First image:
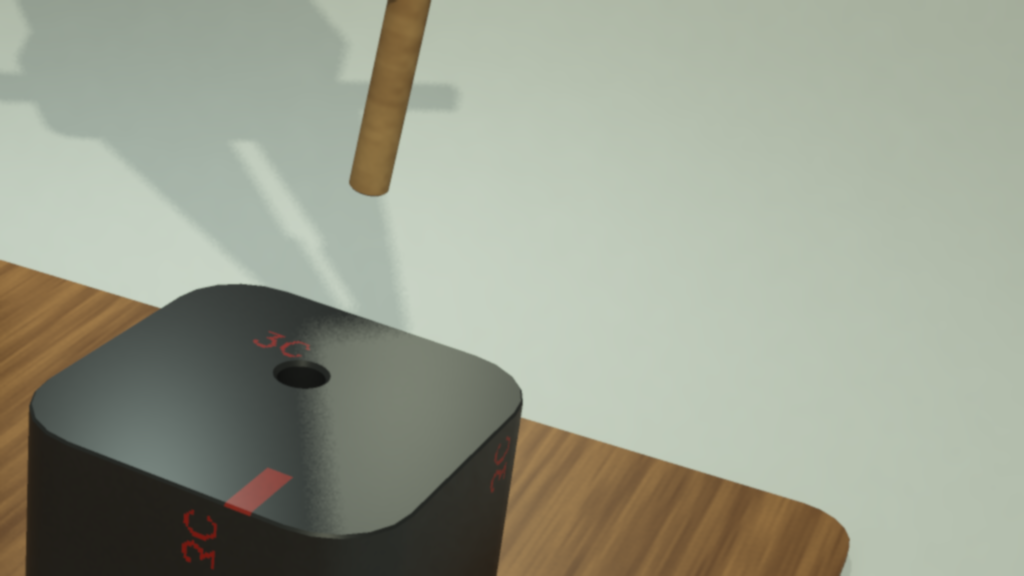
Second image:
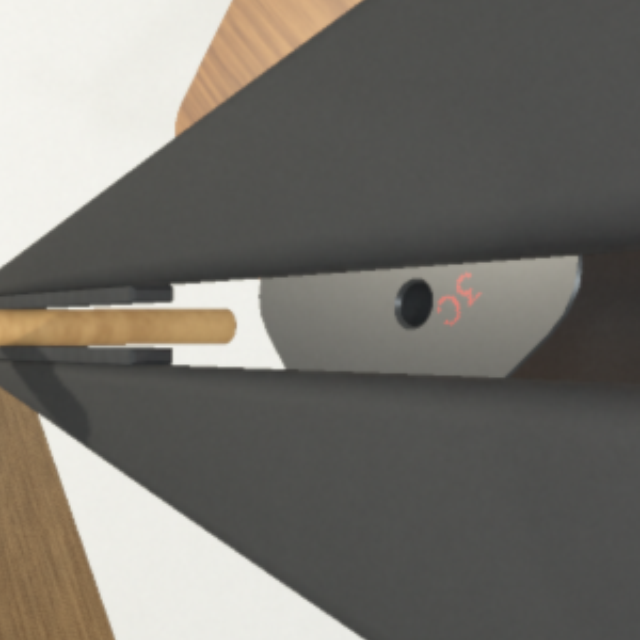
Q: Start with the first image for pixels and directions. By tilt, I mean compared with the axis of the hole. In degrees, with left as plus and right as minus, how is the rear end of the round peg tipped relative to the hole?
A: -6°

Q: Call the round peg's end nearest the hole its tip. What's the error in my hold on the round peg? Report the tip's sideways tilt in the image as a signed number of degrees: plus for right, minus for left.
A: -6°

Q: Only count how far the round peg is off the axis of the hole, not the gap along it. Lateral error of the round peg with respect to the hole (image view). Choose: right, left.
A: Right

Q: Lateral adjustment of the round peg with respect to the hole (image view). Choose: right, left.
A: Left

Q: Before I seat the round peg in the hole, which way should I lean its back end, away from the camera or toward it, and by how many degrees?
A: Away from the camera, by 4 degrees.

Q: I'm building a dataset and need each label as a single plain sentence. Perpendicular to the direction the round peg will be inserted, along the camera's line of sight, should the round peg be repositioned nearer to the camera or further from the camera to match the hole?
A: It should be repositioned further from the camera.

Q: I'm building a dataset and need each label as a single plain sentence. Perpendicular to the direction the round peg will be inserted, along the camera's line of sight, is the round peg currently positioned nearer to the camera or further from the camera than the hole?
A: It is positioned nearer to the camera.
